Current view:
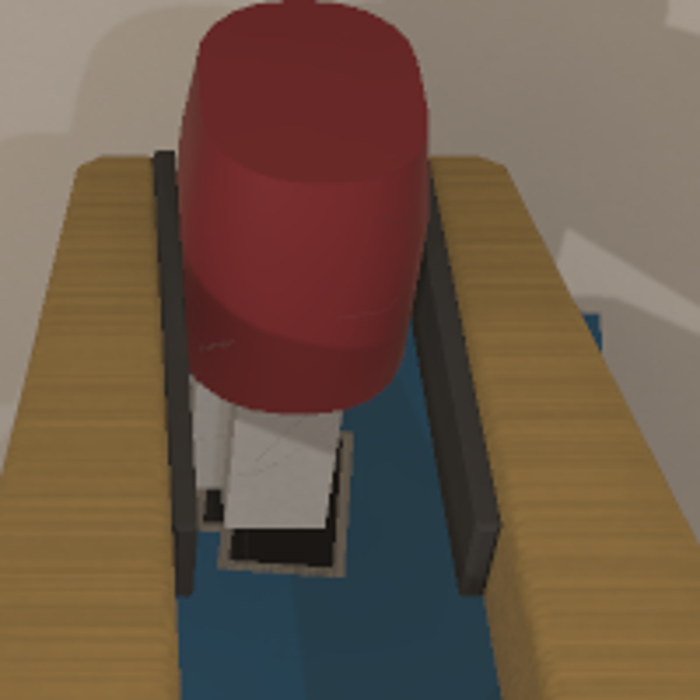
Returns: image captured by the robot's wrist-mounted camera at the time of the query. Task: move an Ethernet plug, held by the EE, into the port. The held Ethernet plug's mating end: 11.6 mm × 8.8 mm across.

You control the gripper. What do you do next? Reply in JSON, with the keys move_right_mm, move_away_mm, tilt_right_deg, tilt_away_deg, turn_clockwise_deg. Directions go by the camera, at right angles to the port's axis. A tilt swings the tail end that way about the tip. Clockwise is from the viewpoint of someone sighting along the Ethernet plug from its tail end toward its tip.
{"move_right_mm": 1.3, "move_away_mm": 3.2, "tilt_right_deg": -5, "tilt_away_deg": 4, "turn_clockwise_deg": 9}
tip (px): (267, 461)
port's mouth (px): (287, 498)
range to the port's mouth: 14.3 cm
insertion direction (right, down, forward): [0.08, 0.76, 0.64]
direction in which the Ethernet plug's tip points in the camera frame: [0.00, 0.72, 0.70]
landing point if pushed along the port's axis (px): (269, 532)
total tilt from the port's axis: 6°
